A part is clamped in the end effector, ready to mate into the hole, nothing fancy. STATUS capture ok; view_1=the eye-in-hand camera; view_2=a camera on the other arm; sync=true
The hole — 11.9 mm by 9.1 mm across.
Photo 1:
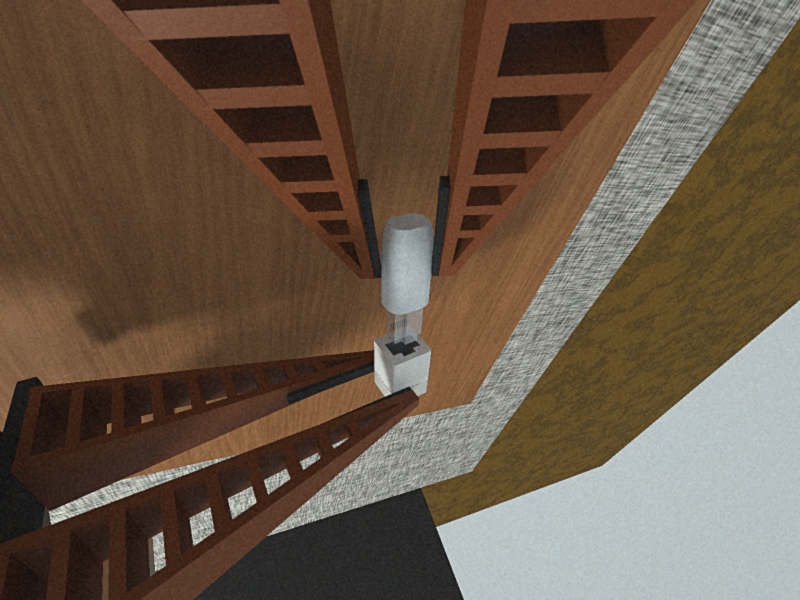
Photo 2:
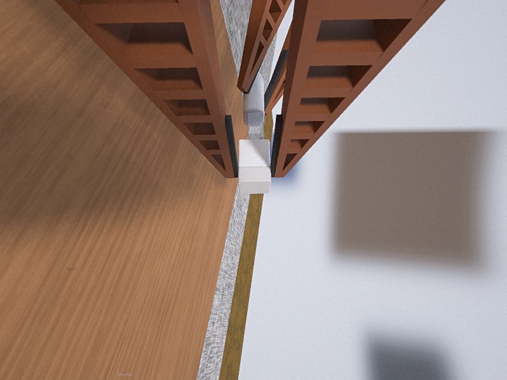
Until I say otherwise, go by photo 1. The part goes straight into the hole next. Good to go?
Yes. It's lined up and straight, so guide it straight in.
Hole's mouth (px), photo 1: (402, 344)
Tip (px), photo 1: (403, 334)
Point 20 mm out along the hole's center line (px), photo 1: (404, 303)
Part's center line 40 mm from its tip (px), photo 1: (408, 238)
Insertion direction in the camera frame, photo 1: [-0.03, 0.80, 0.59]
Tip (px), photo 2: (254, 140)
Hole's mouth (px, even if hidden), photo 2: (254, 148)
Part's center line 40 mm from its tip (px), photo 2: (253, 86)
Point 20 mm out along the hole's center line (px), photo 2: (253, 119)
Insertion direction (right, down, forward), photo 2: [0.01, 0.93, -0.38]
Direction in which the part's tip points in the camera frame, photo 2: [0.01, 0.93, -0.38]
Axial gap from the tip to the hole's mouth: 6 mm
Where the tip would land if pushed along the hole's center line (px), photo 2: (254, 148)
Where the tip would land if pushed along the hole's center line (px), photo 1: (402, 344)
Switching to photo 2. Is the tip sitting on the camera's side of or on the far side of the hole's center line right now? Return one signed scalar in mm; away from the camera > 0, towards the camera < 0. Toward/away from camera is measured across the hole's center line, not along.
0
